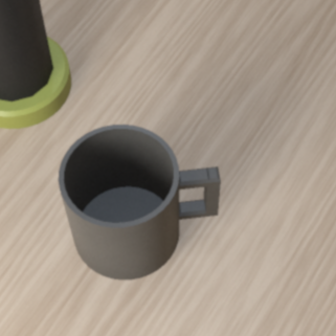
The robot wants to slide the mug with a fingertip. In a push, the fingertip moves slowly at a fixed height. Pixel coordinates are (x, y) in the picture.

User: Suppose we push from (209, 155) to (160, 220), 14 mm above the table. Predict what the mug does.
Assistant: It slides, and turns clockwise by about 10° (seen from above).
